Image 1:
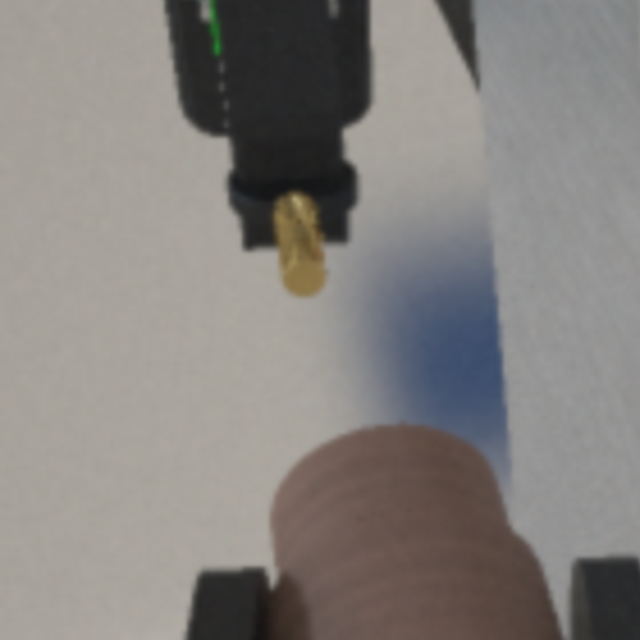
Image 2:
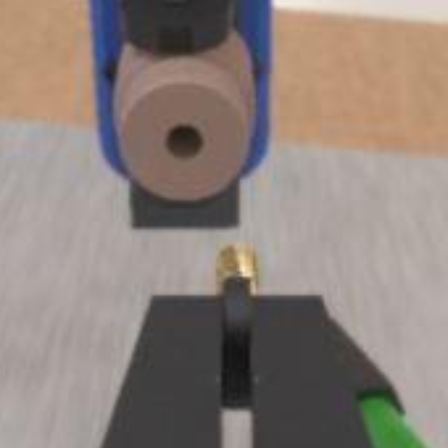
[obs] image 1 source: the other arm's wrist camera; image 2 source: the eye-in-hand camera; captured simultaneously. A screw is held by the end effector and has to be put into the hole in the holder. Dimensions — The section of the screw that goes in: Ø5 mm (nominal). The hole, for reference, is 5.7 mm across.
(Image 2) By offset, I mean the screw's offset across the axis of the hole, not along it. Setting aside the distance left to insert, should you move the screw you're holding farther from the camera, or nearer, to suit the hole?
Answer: Farther
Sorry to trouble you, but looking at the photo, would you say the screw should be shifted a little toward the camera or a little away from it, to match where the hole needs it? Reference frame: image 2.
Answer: away
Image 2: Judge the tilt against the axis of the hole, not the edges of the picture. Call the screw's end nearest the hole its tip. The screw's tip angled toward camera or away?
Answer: toward
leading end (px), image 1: [304, 280]
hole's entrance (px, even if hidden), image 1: [385, 509]
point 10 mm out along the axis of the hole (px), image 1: [369, 433]
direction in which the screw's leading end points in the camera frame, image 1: [0.17, 0.71, -0.68]
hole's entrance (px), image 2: [184, 142]
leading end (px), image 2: [237, 260]
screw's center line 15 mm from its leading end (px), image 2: [237, 327]
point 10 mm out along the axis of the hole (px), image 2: [183, 169]
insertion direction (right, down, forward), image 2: [-0.03, -0.50, 0.87]
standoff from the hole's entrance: 44.1 mm
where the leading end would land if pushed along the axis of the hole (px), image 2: [229, 124]
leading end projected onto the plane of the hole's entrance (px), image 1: [357, 569]
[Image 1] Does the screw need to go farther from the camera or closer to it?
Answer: Closer to the camera, by 6.5 mm.
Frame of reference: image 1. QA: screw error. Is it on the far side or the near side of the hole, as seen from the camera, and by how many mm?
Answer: Far side, 6.5 mm
